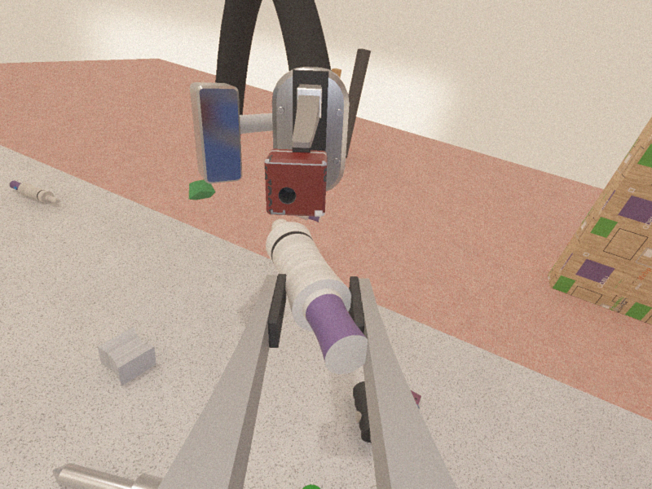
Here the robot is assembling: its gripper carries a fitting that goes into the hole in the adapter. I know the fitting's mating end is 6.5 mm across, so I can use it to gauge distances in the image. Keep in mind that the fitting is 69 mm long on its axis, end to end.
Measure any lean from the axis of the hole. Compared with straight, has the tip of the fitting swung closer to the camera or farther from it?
farther
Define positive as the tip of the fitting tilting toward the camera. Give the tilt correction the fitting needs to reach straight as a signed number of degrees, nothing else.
6
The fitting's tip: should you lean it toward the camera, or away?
toward
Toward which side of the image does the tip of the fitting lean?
Left
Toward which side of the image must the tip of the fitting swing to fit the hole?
Right
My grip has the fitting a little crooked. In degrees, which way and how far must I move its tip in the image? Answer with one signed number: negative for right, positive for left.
-18°
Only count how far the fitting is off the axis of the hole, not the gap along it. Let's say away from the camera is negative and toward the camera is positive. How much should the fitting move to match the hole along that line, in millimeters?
+1.4 mm
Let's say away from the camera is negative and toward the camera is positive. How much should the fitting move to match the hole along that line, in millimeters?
+1.4 mm
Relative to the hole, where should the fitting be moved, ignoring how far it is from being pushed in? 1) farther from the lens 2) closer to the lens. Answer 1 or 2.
2
